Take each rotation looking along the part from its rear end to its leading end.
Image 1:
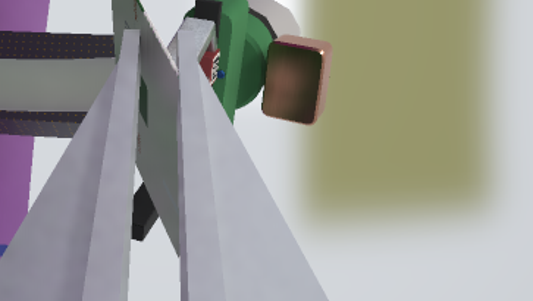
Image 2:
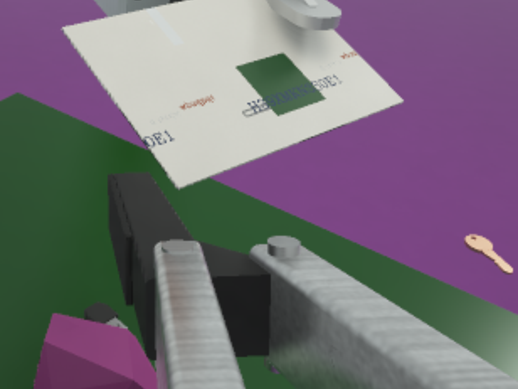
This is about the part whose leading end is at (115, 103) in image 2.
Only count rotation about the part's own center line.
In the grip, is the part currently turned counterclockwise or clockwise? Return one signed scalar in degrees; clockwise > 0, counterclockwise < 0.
-23.1
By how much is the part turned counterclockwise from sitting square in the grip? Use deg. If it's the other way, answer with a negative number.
+23.1
